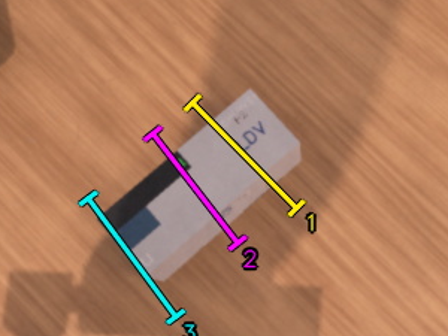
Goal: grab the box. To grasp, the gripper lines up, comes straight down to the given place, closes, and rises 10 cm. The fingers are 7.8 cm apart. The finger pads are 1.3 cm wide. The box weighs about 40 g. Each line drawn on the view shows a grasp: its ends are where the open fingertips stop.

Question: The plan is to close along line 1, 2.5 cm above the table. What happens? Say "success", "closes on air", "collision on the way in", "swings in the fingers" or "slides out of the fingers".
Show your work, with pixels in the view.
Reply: Open fingertips: (192, 102) and (296, 208)
Way in: clear.
The fingers overlap it by 1.9 cm from their tips.
Width at the pads: 3.6 cm
Once gripped, the pads press on it head-on.
Weight: about 40 g
Center of mass: (205, 187), 2.5 cm horizontally from the middle of where it's gripped
The pads can hold that.
Answer: success
